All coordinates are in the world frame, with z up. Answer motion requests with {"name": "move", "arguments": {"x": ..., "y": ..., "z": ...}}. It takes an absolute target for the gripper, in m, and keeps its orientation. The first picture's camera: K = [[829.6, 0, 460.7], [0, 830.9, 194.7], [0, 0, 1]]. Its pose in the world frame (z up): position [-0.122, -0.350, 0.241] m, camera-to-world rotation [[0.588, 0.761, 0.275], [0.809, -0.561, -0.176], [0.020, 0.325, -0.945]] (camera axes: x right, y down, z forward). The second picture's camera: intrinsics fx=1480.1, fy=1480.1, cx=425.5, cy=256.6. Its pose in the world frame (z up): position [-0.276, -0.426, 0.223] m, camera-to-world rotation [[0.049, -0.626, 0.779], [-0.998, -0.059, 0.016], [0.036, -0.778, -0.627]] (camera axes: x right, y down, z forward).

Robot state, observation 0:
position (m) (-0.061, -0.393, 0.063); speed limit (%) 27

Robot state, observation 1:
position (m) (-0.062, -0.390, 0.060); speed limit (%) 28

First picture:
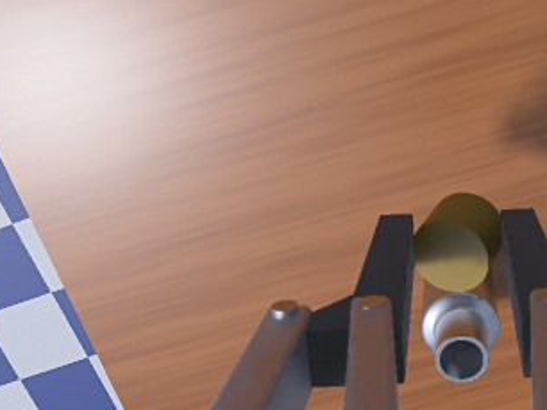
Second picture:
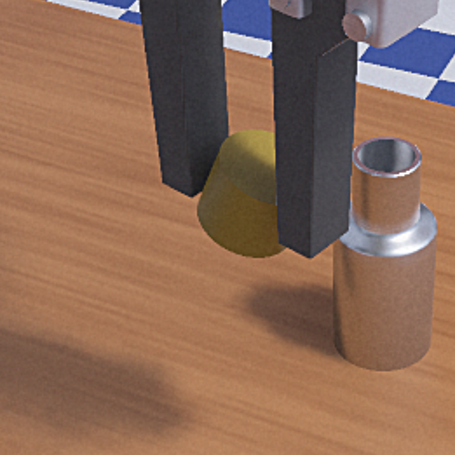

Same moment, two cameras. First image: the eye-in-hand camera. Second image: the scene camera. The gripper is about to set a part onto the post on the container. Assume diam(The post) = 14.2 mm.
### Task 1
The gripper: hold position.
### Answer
{"name": "move", "arguments": {"x": -0.062, "y": -0.390, "z": 0.060}}
